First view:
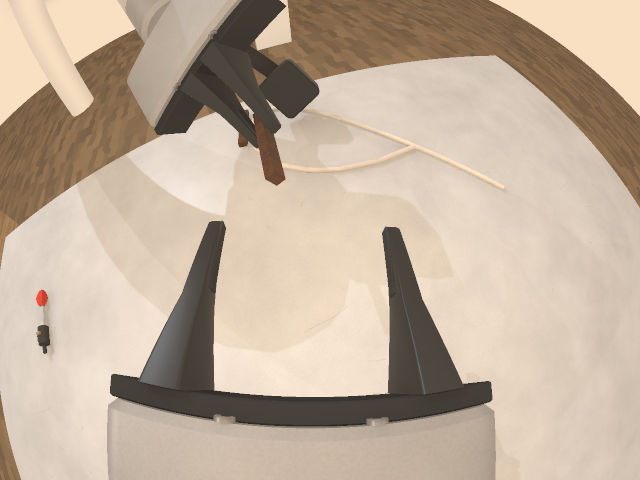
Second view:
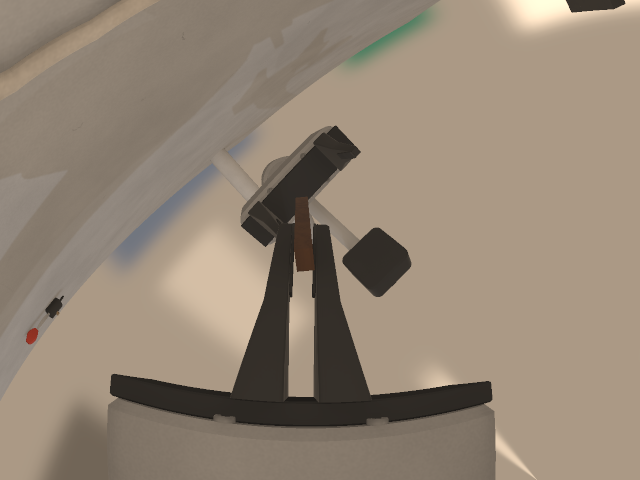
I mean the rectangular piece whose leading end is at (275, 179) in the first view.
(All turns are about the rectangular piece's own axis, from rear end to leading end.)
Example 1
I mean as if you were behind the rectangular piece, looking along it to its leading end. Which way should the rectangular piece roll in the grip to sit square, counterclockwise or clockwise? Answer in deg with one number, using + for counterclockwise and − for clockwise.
-7
